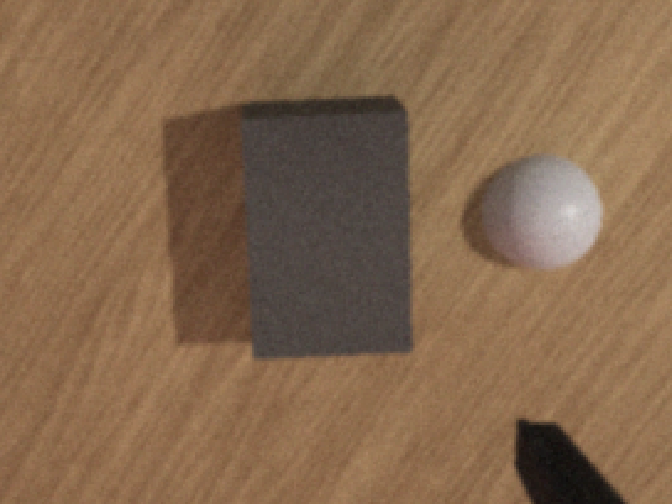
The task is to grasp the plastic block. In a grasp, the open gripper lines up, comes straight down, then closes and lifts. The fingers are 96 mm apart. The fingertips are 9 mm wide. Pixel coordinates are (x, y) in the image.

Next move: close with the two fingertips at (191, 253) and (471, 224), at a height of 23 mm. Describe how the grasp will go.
It's held firmly, and lifts cleanly.
